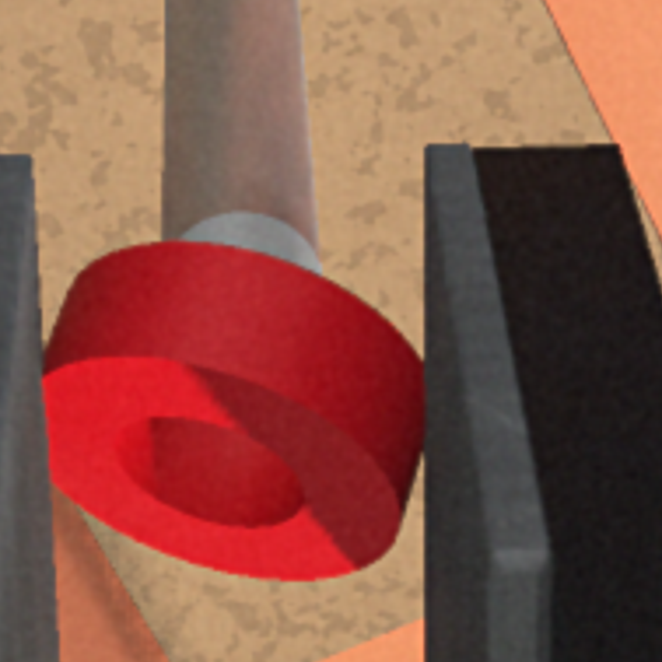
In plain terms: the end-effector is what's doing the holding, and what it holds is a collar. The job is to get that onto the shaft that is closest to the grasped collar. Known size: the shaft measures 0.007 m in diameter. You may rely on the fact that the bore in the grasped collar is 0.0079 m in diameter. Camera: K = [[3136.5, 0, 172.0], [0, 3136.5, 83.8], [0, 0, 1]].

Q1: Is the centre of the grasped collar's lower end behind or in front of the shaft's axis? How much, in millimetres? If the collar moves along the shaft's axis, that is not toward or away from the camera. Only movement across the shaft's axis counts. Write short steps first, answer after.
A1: Leading end at (250, 354), shaft at (241, 298)
Gap along the axis ≈ 5.4 mm
Pushed straight on, it lands at (247, 293)
Its miss has a component of 5.0 px toward the viewer
Scale that way ≈ 20.9 px/mm
Offset = 5.0 / 20.9 = 0.2 mm
Final answer: 0.2 mm in front
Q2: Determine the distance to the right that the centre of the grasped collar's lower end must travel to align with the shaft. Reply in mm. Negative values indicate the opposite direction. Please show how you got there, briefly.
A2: Leading end at (250, 354), shaft at (241, 298)
Gap along the axis ≈ 5.4 mm
Pushed straight on, it lands at (247, 293)
Its miss has a component of 6.3 px to the right
Scale that way ≈ 23.55 px/mm
Offset = 6.3 / 23.55 = 0.3 mm
Final answer: -0.3
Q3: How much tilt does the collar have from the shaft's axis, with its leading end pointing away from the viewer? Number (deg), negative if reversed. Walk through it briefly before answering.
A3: Leading end at (250, 354)
10 mm back along its center line: (177, 562)
If it were straight, that would be at (254, 481)
The difference has a component of 101.1 px away from the viewer
At about 22.3 px/mm, that's 101.1 / 22.3 = 4.5 mm
Its back end leans asin(4.5 / 10) = 27° that way, so its leading end points toward the viewer
Final answer: -27
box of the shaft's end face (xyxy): [188, 250, 295, 345]
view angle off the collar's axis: 59°
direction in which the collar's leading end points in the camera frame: [0.30, -0.76, 0.58]
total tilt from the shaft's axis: 33°
